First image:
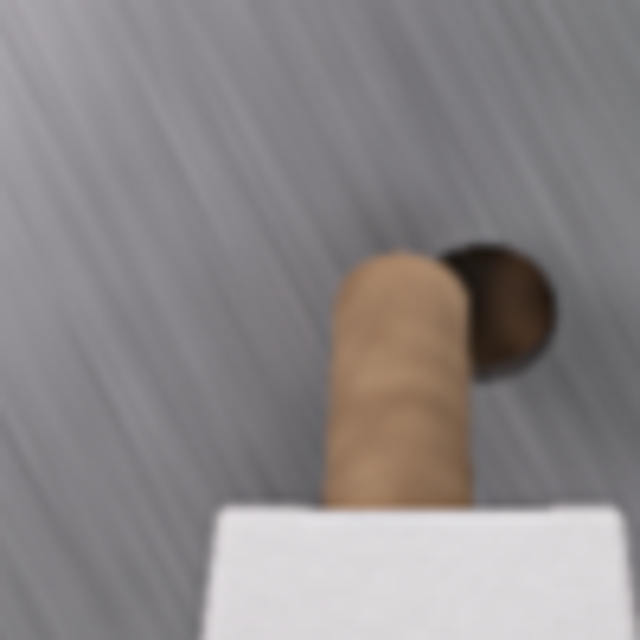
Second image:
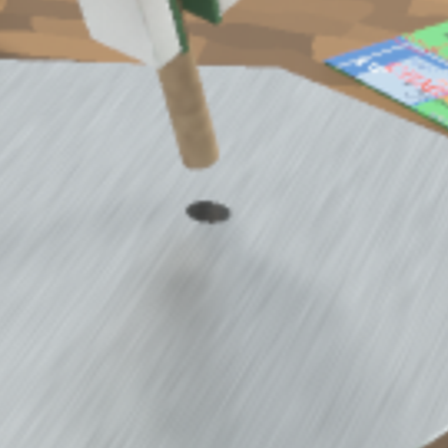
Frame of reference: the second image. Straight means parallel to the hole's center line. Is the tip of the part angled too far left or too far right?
Too far right
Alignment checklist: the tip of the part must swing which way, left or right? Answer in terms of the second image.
left
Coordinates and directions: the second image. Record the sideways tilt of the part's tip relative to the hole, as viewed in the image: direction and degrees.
Right, 15°
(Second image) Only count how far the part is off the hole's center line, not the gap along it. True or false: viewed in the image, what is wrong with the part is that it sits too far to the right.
False
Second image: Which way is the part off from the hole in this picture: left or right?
left
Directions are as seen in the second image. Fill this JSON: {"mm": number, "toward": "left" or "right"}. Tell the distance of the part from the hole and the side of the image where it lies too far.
{"mm": 2, "toward": "left"}
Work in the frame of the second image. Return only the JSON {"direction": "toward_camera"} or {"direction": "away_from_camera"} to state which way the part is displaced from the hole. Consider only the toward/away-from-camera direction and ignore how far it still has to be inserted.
{"direction": "away_from_camera"}
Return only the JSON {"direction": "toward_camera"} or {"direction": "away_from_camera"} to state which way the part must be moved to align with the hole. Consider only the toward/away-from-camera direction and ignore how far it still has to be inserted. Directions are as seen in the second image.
{"direction": "toward_camera"}
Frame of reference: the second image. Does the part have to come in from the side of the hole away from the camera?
Yes
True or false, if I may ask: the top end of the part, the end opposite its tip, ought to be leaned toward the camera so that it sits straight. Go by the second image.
False
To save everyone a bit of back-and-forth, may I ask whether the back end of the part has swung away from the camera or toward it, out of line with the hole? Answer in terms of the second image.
Toward
